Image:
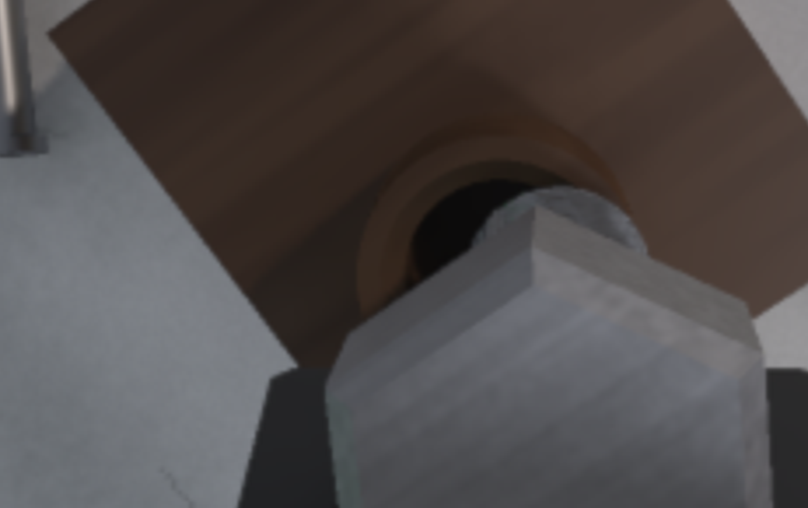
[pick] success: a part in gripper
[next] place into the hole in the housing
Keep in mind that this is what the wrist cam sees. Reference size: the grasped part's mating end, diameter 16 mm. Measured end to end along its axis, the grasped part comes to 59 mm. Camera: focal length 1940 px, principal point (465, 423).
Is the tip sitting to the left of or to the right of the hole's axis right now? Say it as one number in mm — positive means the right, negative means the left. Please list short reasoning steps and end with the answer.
Tip at (560, 275), hole at (499, 279)
Gap along the axis ≈ 1.4 mm
Pushed straight in, it lands at (559, 271)
Its miss has a component of 60.2 px to the right
Scale that way ≈ 11.54 px/mm
Offset = 60.2 / 11.54 = 5.2 mm
Final answer: 5.2
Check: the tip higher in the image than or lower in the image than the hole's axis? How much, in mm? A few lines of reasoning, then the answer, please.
Tip at (560, 275), hole at (499, 279)
Gap along the axis ≈ 1.4 mm
Pushed straight in, it lands at (559, 271)
Its miss has a component of 8.1 px toward the top of the picture
Scale that way ≈ 11.31 px/mm
Offset = 8.1 / 11.31 = 0.7 mm
Final answer: higher, 0.7 mm
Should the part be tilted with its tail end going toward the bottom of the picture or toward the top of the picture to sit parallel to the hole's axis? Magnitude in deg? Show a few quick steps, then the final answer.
Tip at (560, 275)
50 mm back along its center line: (554, 452)
If it were straight, that would be at (577, 454)
The difference has a component of 2.1 px toward the top of the picture
At about 15.56 px/mm, that's 2.1 / 15.56 = 0.1 mm
Its tail end leans asin(0.1 / 50) = 0° that way
Final answer: 0 degrees
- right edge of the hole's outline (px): (596, 279)
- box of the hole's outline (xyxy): [403, 183, 596, 372]
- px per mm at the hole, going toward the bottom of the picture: 11.3
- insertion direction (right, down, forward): [0.03, -0.29, 0.96]
